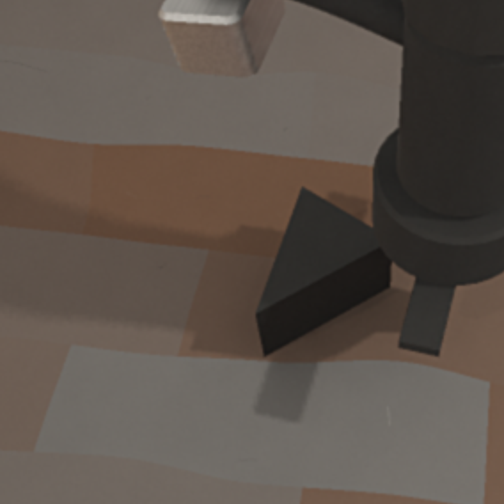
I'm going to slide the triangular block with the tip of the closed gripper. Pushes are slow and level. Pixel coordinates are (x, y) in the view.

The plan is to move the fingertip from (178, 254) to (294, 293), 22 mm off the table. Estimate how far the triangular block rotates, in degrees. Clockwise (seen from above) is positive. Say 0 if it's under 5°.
-15
